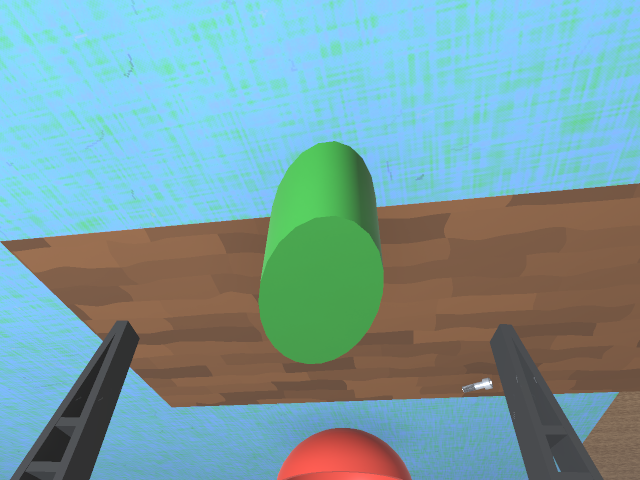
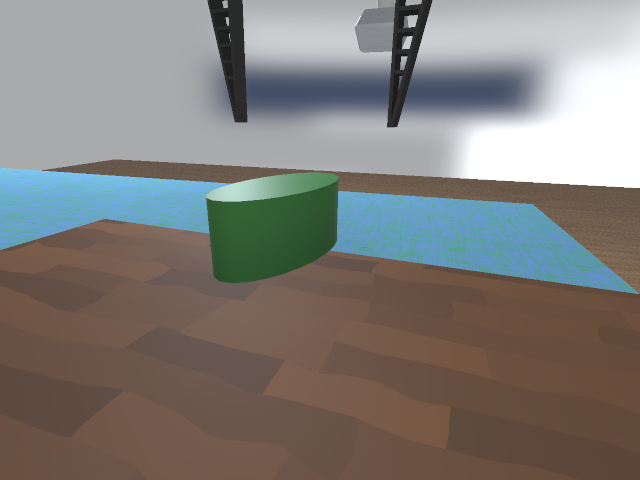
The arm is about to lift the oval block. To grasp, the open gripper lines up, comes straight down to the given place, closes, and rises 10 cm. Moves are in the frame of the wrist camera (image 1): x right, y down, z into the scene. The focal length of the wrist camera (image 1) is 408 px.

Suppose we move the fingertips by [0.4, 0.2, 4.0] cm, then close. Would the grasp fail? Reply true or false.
true

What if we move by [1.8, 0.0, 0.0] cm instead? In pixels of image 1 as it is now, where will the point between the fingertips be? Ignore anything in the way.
[372, 331]

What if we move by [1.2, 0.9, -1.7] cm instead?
[360, 382]

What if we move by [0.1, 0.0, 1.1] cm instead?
[316, 323]
